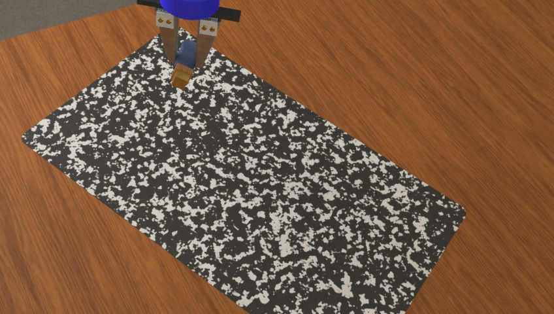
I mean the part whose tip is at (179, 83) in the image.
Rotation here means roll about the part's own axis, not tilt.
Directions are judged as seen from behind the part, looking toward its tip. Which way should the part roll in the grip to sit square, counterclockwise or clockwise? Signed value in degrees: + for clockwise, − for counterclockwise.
18

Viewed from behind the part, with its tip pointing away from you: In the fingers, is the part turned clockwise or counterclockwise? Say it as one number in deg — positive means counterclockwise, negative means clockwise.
18

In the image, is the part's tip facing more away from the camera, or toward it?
Toward

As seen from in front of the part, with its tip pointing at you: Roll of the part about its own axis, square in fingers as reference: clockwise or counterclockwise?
Clockwise
